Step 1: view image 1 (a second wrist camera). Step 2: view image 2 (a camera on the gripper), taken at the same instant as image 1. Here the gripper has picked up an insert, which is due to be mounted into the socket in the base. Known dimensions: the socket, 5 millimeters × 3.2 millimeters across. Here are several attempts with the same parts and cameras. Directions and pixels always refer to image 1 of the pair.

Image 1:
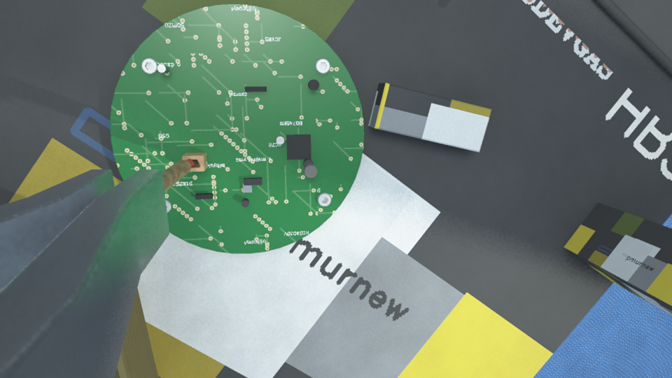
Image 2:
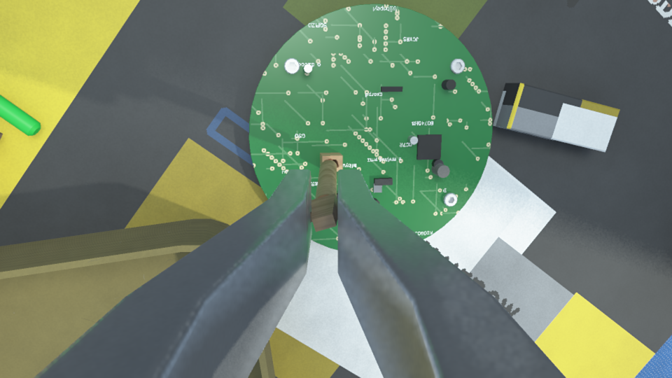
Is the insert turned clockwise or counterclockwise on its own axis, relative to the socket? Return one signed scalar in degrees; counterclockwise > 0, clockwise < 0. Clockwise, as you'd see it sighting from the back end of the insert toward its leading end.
+17

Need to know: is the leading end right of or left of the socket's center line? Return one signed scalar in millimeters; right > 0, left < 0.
-1.7

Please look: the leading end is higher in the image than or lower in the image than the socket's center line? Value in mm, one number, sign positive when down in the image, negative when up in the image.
-0.7

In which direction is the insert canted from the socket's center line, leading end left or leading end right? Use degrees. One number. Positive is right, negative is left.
+9
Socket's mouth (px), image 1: (193, 163)

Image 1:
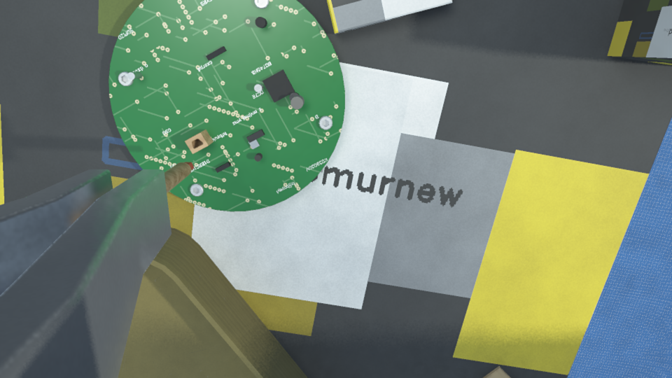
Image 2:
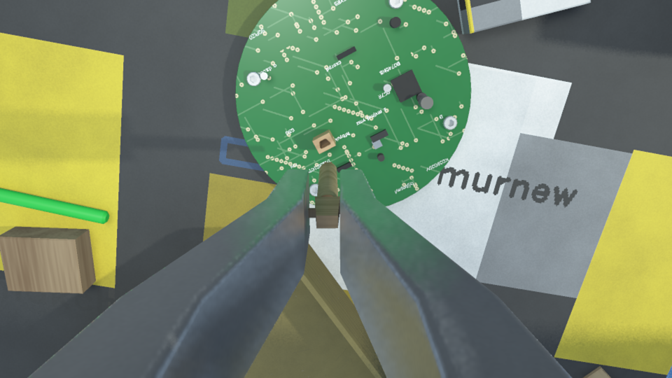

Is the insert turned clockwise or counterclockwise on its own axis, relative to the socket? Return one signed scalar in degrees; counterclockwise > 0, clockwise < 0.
-27

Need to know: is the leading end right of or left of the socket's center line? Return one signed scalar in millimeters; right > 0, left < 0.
+2.1

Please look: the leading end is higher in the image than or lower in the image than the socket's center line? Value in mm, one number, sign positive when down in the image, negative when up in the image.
+4.8

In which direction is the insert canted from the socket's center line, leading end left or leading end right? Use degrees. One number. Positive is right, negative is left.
-1
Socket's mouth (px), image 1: (196, 143)

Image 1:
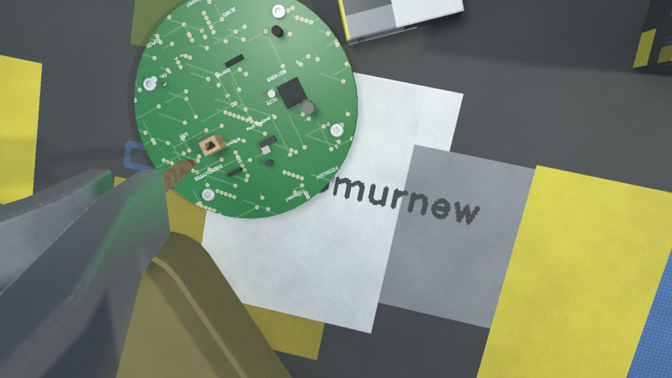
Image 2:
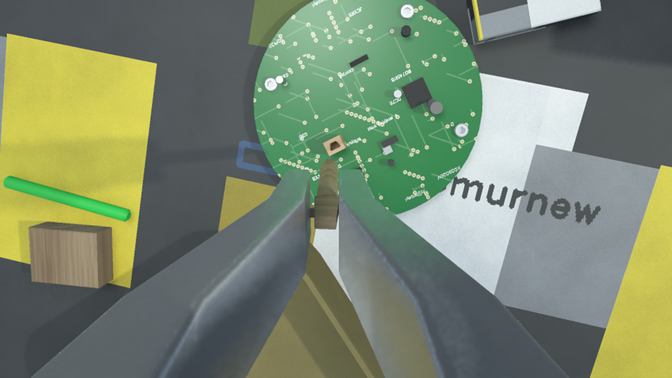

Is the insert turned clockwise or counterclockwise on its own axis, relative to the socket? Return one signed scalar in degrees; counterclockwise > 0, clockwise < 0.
-29

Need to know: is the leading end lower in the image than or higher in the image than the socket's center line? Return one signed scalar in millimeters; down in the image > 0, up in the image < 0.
+5.2

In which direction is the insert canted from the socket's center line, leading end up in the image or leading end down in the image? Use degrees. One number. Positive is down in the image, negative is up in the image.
-9
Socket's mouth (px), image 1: (209, 145)

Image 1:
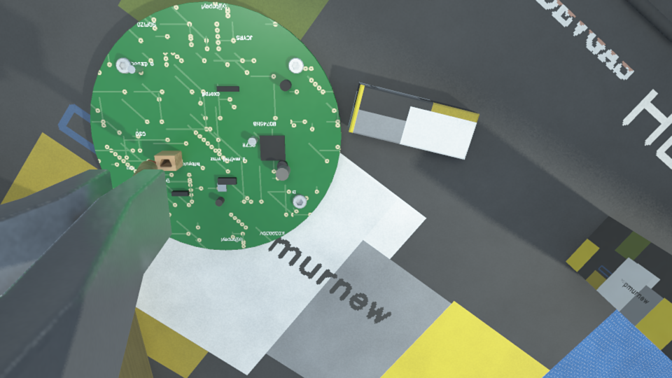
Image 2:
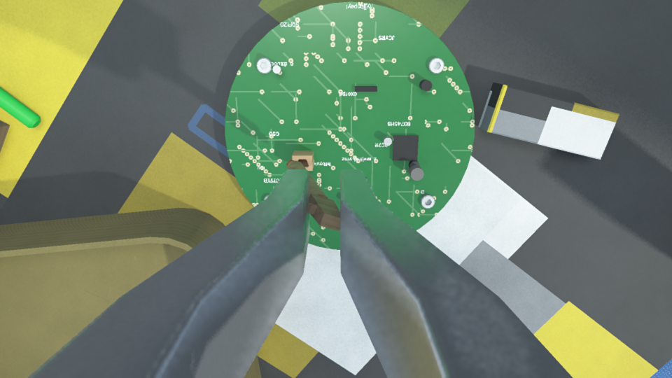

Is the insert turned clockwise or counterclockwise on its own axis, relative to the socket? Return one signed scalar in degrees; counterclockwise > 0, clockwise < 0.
-22

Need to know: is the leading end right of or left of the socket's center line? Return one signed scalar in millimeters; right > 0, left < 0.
-3.5

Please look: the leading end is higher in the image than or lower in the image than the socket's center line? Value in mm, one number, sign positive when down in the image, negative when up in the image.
-1.2

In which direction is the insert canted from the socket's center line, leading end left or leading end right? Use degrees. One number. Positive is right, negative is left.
-14
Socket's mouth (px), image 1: (165, 163)

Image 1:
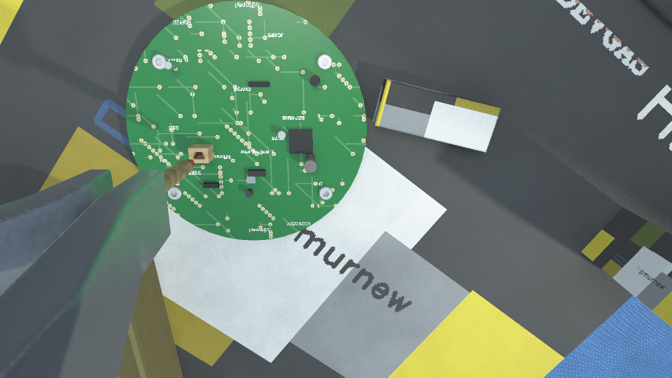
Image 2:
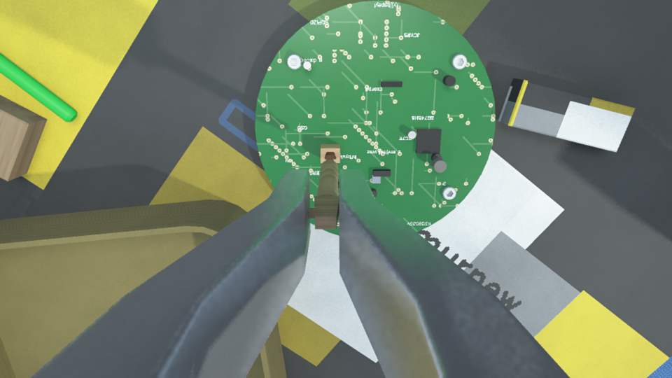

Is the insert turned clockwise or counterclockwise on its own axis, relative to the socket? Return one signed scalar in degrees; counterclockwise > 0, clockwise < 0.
0

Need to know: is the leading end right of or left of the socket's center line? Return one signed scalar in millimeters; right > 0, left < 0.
0.0

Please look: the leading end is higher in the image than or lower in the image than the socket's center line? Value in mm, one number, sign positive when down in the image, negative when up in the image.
0.0

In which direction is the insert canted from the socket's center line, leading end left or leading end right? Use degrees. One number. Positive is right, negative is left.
0
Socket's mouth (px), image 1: (198, 155)
